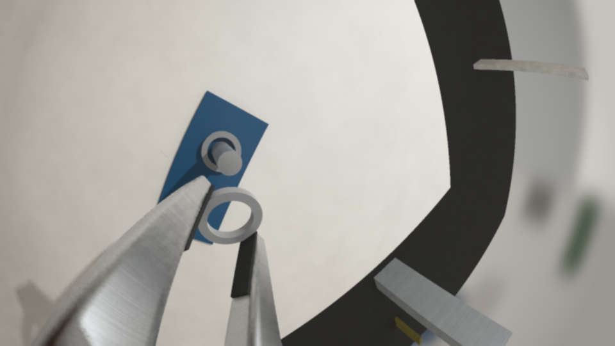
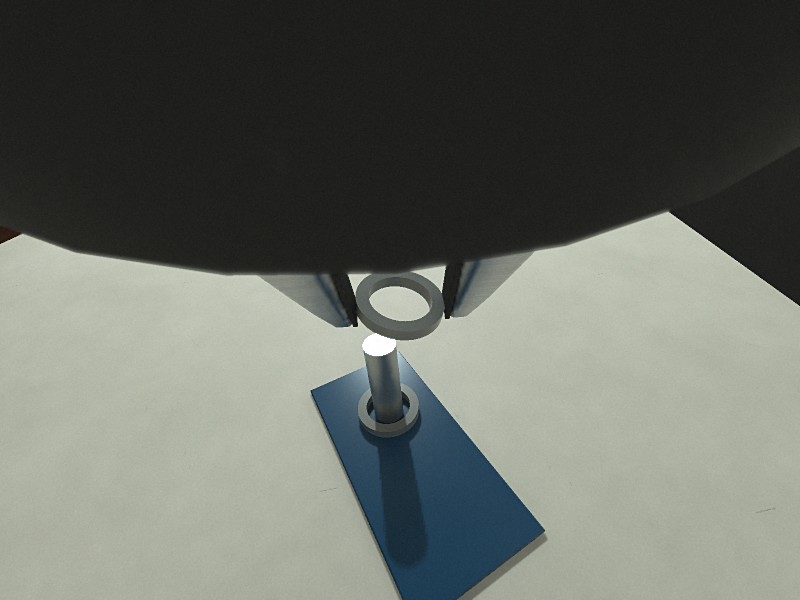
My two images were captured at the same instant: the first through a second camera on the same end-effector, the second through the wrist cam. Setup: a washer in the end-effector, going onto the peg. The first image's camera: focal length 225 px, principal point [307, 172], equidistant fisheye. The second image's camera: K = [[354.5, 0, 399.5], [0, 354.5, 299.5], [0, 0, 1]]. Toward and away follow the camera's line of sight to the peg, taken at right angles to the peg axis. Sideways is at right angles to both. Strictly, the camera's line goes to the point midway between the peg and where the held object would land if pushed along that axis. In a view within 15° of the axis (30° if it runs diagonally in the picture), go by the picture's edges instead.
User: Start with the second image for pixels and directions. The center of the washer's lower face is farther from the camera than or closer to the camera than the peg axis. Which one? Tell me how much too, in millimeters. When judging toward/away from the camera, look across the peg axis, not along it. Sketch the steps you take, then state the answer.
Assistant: The second image: leading end at [398, 307], peg at [379, 344]
The first image: leading end at [228, 214], peg at [230, 163]
Let g be the gap along the axis, d the offset away from the second image's camera, and s the offset to the right in the second image
s ≈ 8.8 mm
In the second image it looks 11.0 mm out along the axis: 0.74 g + 0.67 d - 0.03 s = 11.0
In the first image it looks -14.3 mm across the axis (right is positive): 1.0 d + 0.1 s = -14.3
Solving: g = 29.0 mm, d = -15.2 mm
=> closer, 15.2 mm
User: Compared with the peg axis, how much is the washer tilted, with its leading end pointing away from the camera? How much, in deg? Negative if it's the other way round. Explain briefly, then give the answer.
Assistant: If it were straight, the washer would be seen about 54° from end-on
It's seen about 46° from end-on
Its rear end leans 54 - 46 = 8° closer to the camera, so its leading end points farther from the camera
=> +8
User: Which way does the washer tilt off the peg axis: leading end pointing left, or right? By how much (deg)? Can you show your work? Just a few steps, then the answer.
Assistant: Leading end at [398, 307]
10 mm back along its center line: [403, 284]
If it were straight, that would be at [396, 281]
The difference has a component of 6.1 px right
At about 3.18 px/mm, that's 6.1 / 3.18 = 1.9 mm
Its rear end leans asin(1.9 / 10) = 11° that way, so its leading end points left
=> left, 11°
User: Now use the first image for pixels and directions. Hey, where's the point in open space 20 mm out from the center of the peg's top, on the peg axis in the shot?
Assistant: [236, 172]
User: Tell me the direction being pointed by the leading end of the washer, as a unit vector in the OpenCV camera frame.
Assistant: [-0.45, -0.48, 0.76]
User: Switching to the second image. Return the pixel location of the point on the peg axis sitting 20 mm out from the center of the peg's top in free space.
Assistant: [373, 305]
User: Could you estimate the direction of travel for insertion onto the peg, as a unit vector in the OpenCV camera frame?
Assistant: [0.07, 0.81, 0.58]
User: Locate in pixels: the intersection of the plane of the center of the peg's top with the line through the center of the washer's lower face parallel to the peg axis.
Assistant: [404, 368]
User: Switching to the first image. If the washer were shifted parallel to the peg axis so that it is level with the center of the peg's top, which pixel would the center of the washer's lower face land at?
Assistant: [220, 193]
